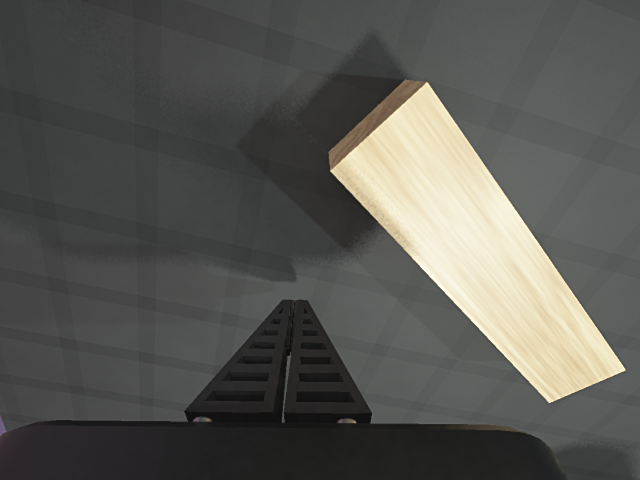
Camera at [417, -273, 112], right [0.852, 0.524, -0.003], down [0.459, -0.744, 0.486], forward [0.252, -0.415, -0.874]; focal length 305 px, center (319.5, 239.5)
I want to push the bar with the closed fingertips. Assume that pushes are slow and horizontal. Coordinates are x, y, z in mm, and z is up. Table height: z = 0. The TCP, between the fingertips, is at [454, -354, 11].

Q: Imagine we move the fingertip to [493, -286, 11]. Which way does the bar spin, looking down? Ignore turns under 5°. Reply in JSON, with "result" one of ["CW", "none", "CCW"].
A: {"result": "CW"}

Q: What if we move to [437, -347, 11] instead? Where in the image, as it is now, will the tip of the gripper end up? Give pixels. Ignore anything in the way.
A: [266, 276]
